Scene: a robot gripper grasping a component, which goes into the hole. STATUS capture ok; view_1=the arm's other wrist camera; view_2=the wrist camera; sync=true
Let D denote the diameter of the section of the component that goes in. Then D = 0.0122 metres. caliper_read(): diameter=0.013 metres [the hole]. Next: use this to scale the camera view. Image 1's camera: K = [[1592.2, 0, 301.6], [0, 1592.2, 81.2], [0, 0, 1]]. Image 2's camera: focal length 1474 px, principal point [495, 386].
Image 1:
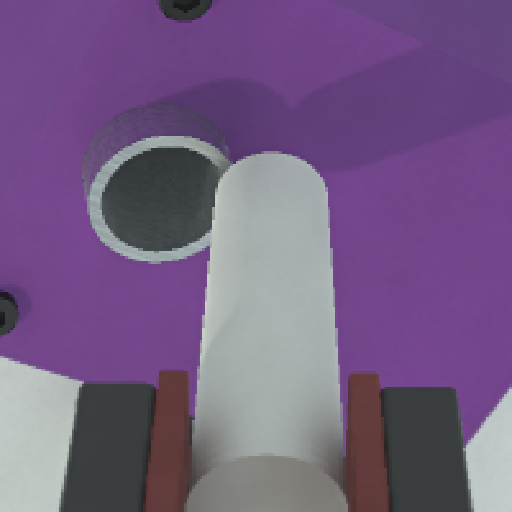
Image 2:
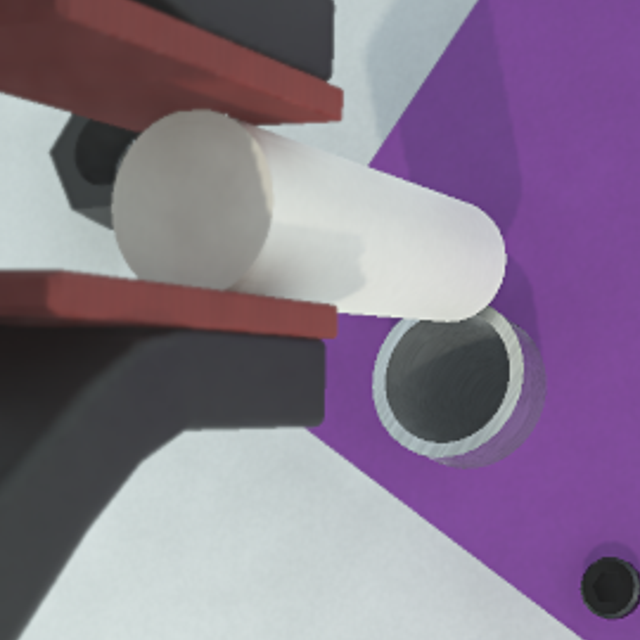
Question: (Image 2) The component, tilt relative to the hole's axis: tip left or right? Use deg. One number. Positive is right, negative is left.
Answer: 1

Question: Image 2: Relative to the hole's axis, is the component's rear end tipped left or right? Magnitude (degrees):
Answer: left, 1 degree

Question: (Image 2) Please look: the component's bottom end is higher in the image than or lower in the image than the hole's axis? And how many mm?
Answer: higher, 10.7 mm

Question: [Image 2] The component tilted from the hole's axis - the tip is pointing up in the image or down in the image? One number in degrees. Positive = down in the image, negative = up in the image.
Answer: -12

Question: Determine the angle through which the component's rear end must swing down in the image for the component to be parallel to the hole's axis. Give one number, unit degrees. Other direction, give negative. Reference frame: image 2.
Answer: -12
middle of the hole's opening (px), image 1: [164, 200]
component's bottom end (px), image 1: [271, 199]
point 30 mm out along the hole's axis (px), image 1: [214, 394]
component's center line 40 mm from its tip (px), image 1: [267, 482]
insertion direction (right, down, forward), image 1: [-0.22, -0.50, 0.84]
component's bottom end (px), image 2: [449, 261]
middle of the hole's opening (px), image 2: [446, 376]
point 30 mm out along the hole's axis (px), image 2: [291, 288]
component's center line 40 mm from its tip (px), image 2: [219, 210]
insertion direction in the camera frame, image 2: [0.37, 0.22, 0.90]
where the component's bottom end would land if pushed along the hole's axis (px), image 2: [457, 267]
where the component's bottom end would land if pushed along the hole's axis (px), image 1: [267, 188]
